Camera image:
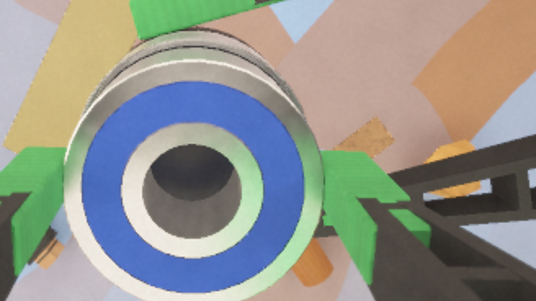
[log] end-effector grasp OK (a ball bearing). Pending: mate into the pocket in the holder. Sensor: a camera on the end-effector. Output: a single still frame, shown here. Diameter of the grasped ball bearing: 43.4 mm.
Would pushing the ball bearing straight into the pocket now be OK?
Yes. It's lined up and straight, so guide it straight in.

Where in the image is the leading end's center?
(191, 160)

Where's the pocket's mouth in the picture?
(191, 159)

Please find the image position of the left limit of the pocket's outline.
(80, 159)

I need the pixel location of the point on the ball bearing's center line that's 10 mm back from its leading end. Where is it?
(191, 175)

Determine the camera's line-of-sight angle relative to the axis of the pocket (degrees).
15

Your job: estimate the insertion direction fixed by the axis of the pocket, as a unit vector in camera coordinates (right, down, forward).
[0.05, -0.29, 0.96]

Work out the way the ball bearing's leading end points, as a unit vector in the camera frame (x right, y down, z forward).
[0.05, -0.29, 0.96]

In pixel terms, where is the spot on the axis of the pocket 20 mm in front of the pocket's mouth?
(191, 191)

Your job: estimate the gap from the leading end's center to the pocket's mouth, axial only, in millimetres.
0.9

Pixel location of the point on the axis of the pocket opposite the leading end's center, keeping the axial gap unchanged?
(191, 160)

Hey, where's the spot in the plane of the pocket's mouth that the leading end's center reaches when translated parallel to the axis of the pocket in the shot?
(191, 159)
